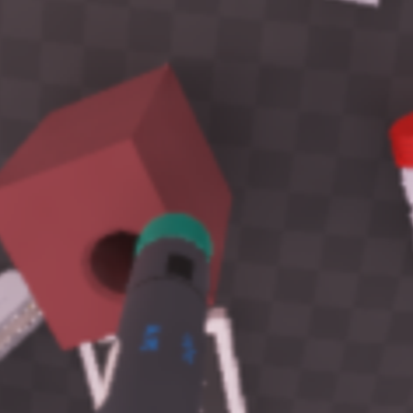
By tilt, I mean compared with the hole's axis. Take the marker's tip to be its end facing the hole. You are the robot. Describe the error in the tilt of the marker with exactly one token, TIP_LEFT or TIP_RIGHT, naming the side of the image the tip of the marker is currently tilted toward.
TIP_LEFT
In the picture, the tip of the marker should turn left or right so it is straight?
right
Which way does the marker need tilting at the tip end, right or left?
Right
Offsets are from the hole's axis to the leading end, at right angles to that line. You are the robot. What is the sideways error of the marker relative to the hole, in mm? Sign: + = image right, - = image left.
+9.3 mm
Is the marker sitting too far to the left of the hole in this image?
No
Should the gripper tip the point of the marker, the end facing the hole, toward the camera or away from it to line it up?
Toward the camera
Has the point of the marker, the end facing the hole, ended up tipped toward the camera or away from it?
Away from it
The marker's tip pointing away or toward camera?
away
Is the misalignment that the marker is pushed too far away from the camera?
No
